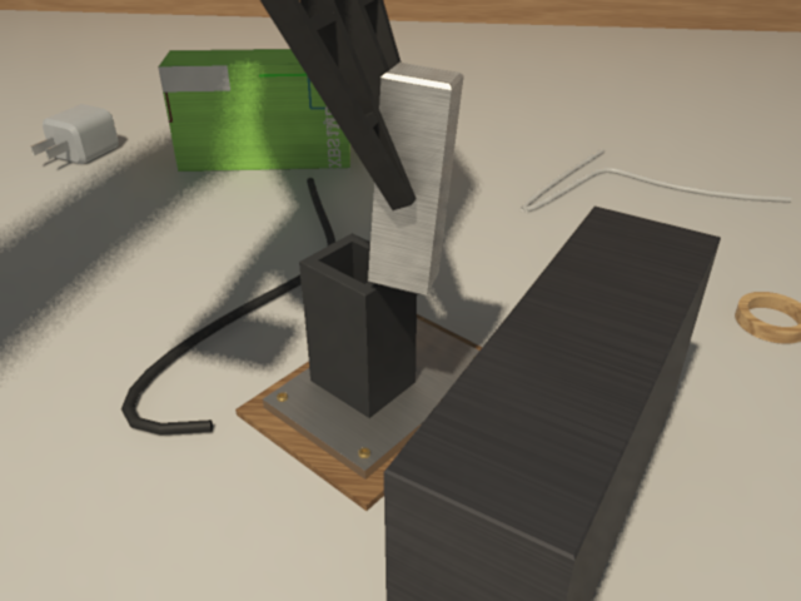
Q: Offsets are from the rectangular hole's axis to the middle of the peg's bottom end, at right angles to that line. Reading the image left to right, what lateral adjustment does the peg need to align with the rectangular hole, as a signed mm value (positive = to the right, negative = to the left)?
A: -15.6 mm
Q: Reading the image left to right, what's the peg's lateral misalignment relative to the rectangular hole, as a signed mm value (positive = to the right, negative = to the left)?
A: +15.6 mm
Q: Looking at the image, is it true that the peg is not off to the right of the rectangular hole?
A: No
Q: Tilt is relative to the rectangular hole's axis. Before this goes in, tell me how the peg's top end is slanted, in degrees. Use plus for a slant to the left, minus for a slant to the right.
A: -4.6°
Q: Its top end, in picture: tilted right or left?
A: right
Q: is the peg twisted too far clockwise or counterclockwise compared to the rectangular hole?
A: counterclockwise
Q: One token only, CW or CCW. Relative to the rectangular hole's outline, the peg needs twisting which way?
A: CW
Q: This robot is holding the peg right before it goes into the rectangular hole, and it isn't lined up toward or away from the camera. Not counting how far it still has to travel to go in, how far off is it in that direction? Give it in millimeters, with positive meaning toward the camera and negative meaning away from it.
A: +14.8 mm
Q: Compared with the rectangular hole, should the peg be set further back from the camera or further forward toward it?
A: Further back
